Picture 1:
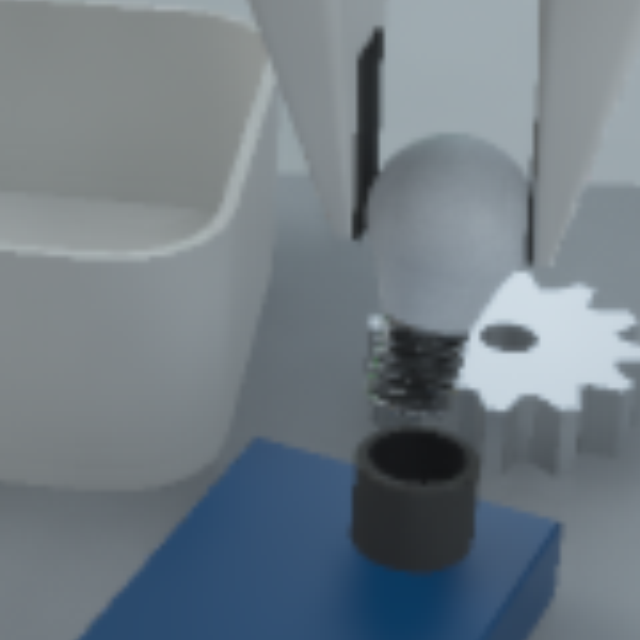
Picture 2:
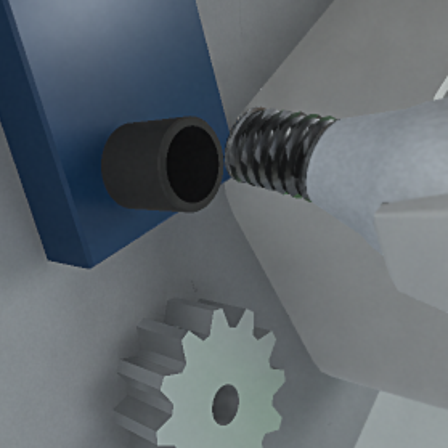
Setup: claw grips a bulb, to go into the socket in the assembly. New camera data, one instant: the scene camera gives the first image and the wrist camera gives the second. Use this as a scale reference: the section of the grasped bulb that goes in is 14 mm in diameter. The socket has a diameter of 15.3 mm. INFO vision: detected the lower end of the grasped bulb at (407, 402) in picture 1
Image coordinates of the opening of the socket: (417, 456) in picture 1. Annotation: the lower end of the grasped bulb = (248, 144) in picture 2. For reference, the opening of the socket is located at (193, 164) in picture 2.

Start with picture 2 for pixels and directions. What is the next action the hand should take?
Swing the bulb's tail end 15 deg up in the image, pivoting on its leading end. Move the bulb 3.4 mm down in the image. Then push it straight in.
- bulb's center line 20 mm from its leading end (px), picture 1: (436, 278)
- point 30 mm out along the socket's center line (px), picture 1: (431, 285)
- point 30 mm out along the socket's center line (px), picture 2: (372, 160)
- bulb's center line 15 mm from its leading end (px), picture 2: (340, 163)
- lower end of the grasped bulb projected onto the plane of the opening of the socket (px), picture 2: (193, 147)
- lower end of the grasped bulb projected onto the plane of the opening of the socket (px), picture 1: (402, 464)
